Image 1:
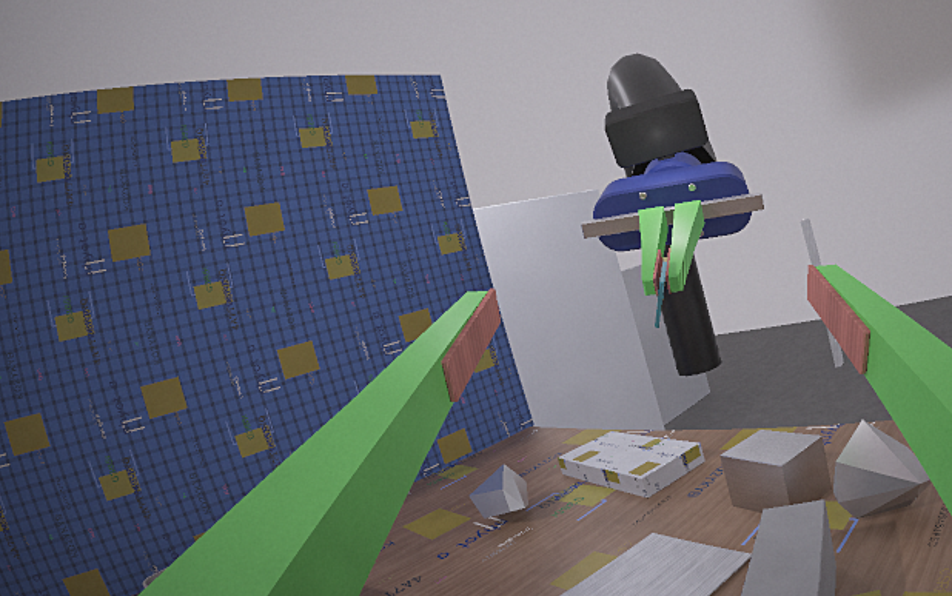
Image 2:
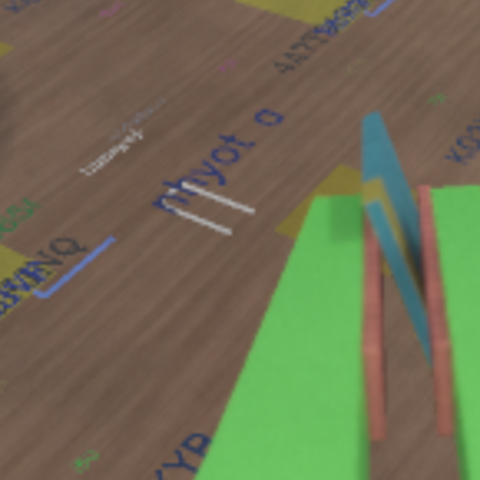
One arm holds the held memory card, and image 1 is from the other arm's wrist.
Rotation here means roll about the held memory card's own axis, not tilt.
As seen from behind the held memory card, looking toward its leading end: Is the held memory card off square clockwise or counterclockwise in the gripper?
Counterclockwise
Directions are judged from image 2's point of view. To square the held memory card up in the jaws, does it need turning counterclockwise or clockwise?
Clockwise
